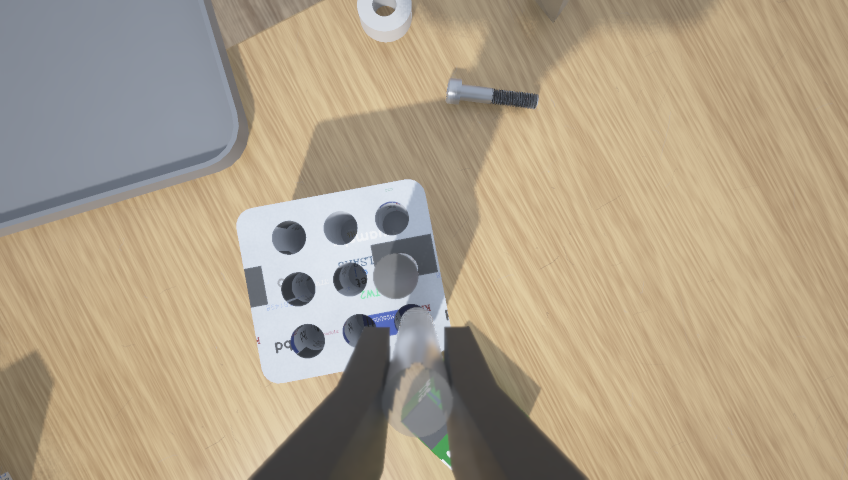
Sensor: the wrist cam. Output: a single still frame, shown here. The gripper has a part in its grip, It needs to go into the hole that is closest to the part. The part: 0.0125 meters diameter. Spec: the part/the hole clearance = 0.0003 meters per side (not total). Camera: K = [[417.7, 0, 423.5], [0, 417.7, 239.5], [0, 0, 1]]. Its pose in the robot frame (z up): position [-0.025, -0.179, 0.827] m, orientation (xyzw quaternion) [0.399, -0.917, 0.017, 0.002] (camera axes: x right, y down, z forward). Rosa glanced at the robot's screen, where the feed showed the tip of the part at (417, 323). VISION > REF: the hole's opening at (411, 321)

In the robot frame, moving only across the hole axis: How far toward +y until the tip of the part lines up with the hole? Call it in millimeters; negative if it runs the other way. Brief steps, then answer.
Move to the right ≈ -2.2 mm, along [-0.68, -0.73, 0.00]
Move toward the bottom of the picture ≈ -0.5 mm, along [-0.73, 0.68, 0.00]
y: -2.2 × -0.73 + -0.5 × 0.68 = 1.3 mm
Final answer: 1.3
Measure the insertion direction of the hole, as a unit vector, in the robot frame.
[0.00, 0.00, -1.00]
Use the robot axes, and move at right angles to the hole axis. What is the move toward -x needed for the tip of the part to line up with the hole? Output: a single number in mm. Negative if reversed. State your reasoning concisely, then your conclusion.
Move to the right ≈ -2.2 mm, along [-0.68, -0.73, 0.00]
Move toward the bottom of the picture ≈ -0.5 mm, along [-0.73, 0.68, 0.00]
x: -2.2 × -0.68 + -0.5 × -0.73 = 1.9 mm
Final answer: -1.9
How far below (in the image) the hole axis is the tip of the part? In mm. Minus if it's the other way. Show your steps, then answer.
Leading end at (417, 323), hole at (411, 321)
Gap along the axis ≈ 3.8 mm
Pushed straight in, it lands at (417, 322)
Its miss has a component of 1.2 px toward the bottom of the picture
Scale that way ≈ 2.64 px/mm
Offset = 1.2 / 2.64 = 0.5 mm
Final answer: 0.5
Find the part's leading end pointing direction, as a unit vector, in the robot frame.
[0.00, 0.00, -1.00]
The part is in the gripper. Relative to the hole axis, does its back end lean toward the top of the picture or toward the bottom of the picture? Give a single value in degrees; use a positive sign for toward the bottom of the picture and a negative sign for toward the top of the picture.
0
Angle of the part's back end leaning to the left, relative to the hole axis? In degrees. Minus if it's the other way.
0
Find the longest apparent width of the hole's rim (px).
34 px
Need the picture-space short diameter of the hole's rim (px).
34 px
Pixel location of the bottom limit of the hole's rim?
(411, 338)
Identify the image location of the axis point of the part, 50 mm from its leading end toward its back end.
(417, 357)
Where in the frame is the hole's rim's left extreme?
(394, 321)
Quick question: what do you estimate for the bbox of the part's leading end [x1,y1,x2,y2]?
[401, 308, 432, 339]
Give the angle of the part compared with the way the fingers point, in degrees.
15 degrees
